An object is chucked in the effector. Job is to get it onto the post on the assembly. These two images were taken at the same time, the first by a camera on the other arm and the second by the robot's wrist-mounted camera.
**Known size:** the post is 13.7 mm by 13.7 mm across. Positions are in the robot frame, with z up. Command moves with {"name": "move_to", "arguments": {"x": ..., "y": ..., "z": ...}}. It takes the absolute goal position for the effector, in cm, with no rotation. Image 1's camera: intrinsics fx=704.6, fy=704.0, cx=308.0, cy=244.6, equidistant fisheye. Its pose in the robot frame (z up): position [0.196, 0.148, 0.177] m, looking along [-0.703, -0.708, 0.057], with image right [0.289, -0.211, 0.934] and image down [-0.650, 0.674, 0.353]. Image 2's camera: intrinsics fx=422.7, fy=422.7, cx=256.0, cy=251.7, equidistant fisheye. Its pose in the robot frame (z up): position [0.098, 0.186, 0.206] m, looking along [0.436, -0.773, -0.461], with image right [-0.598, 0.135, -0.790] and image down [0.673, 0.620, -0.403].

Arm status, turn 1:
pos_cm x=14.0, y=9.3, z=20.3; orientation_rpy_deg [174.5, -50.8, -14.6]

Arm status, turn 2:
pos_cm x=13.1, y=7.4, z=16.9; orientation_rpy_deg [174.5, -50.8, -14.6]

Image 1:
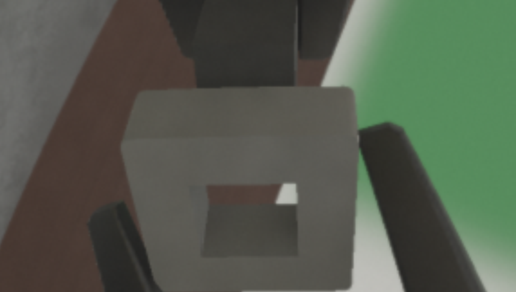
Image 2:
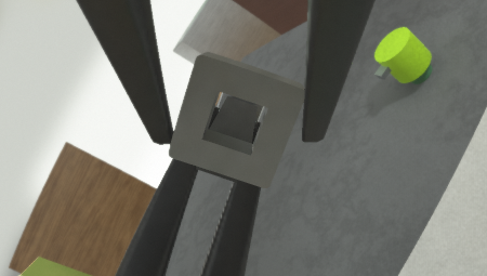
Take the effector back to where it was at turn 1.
{"name": "move_to", "arguments": {"x": 14.0, "y": 9.3, "z": 20.3}}

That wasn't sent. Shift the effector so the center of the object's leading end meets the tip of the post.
{"name": "move_to", "arguments": {"x": 14.5, "y": 7.4, "z": 16.5}}

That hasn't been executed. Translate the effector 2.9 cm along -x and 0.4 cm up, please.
{"name": "move_to", "arguments": {"x": 10.2, "y": 7.4, "z": 17.3}}
